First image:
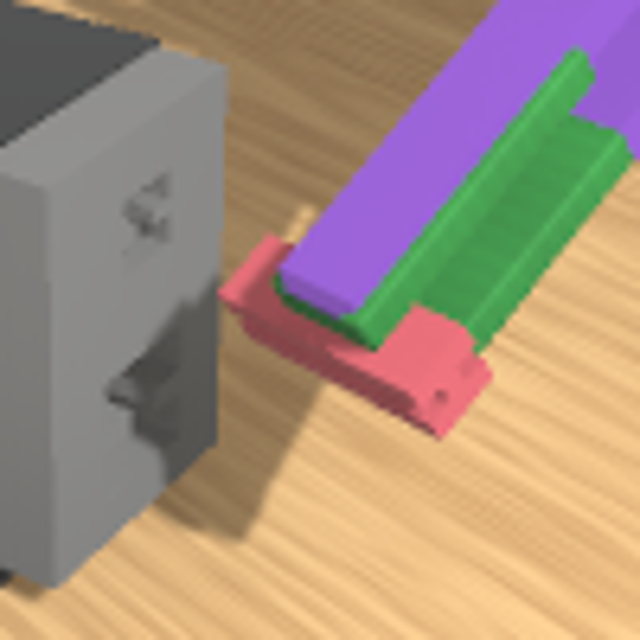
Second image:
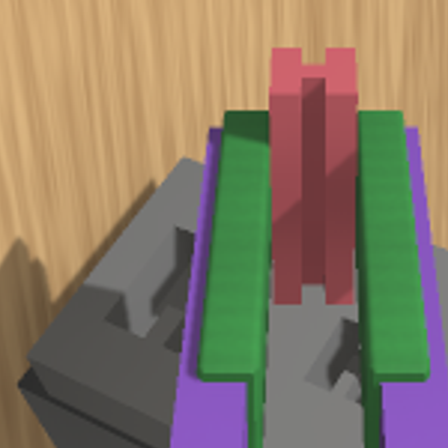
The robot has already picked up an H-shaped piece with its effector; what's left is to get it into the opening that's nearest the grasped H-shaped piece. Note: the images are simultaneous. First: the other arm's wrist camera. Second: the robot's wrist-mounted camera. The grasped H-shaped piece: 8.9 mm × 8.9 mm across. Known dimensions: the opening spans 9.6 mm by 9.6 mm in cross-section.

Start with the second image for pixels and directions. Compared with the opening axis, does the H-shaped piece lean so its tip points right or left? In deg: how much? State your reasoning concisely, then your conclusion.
Tip at [313, 277]
20 mm back along its center line: [313, 133]
If it were straight, that would be at [277, 163]
The difference has a component of 43.6 px right
At about 9.57 px/mm, that's 43.6 / 9.57 = 4.6 mm
Its rear end leans asin(4.6 / 20) = 13° that way, so its tip points left
Answer: 13° left
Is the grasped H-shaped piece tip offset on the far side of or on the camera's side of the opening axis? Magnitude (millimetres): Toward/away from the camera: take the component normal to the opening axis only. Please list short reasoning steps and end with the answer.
The second image: tip at [313, 277], opening at [357, 362]
The first image: tip at [259, 286], opening at [146, 223]
Let g be the gap along the axis, d the offset away from the second image's camera, and s the offset to the right in the second image
s ≈ -2.0 mm
In the second image it looks 10.3 mm out along the axis: 0.55 g + 0.83 d + 0.01 s = 10.3
In the first image it looks 13.8 mm out along the axis: 0.88 g - 0.1 d - 0.46 s = 13.8
Solving: g = 14.9 mm, d = 2.5 mm
Answer: 2.5 mm to the far side
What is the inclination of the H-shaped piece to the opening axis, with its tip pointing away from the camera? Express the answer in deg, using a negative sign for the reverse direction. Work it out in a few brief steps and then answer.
Tip at [313, 277]
20 mm back along its center line: [313, 133]
If it were straight, that would be at [277, 163]
The difference has a component of 23.6 px away from the camera
At about 7.01 px/mm, that's 23.6 / 7.01 = 3.4 mm
Its rear end leans asin(3.4 / 20) = 10° that way, so its tip points towards the camera
Answer: -10
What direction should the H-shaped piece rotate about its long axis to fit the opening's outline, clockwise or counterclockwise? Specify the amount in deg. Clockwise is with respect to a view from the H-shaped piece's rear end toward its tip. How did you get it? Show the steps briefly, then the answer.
Across its tip, its midline runs from [274, 277] to [352, 277]
Matched to the opening, that would run from [280, 263] to [347, 291]
So it's rolled about 32° counterclockwise
Answer: 32° clockwise
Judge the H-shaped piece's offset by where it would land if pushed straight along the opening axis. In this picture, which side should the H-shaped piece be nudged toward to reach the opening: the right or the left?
It should be nudged toward the right.
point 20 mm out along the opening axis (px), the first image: [304, 273]
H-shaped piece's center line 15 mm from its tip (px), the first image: [359, 337]
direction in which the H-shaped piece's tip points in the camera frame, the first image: [-0.59, -0.34, 0.73]
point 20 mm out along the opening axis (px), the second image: [327, 262]
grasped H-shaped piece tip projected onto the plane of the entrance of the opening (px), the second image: [336, 349]
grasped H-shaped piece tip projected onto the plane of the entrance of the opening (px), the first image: [144, 249]
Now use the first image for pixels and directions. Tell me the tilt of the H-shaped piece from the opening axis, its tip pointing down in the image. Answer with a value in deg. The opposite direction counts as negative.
-7
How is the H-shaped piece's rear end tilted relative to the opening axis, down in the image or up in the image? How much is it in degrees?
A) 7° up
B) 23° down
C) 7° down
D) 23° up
C
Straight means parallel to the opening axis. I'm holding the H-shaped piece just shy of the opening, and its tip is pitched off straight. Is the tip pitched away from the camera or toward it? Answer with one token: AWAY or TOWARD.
AWAY
